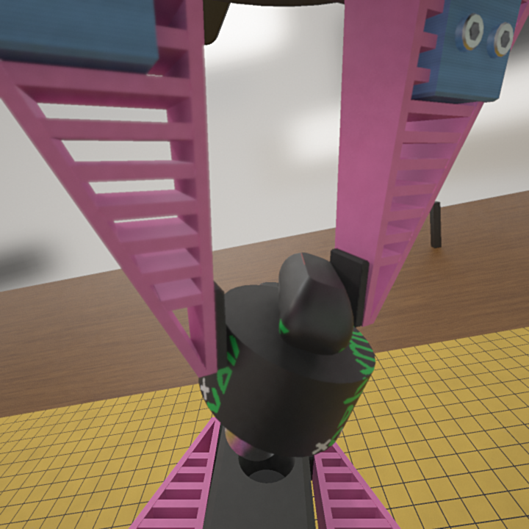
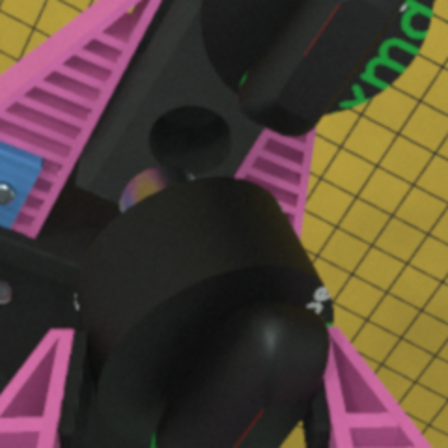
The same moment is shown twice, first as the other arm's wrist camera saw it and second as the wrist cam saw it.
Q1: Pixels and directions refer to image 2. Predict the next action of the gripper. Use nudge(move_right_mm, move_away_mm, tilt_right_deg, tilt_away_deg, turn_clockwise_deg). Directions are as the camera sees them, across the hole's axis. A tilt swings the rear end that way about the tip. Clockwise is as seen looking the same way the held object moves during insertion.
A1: nudge(5.2, -2.5, -18, -6, 0)
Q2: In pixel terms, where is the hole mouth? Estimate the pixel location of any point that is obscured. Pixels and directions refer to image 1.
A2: [266, 455]
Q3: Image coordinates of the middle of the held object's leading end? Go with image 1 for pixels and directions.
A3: [251, 436]
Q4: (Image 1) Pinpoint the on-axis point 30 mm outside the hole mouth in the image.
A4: [267, 355]
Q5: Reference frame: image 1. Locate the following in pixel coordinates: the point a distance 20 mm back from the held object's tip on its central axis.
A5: [280, 366]
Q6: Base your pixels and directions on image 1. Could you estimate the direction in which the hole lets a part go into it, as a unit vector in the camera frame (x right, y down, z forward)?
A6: [0.00, 0.94, 0.34]
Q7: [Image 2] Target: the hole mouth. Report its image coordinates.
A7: [190, 141]
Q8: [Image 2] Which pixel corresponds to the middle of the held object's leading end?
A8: [157, 194]
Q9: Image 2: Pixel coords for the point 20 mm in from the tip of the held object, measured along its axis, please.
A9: [195, 294]
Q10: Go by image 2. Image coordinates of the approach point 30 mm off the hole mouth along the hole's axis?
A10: [190, 268]
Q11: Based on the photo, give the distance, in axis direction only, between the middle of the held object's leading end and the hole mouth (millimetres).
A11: 11.2
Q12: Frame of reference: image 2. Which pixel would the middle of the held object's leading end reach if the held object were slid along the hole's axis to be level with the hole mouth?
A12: [160, 152]
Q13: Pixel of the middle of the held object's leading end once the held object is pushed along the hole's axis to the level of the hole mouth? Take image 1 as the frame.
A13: [251, 471]
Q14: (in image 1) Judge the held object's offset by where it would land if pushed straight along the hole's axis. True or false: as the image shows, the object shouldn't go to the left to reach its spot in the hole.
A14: True
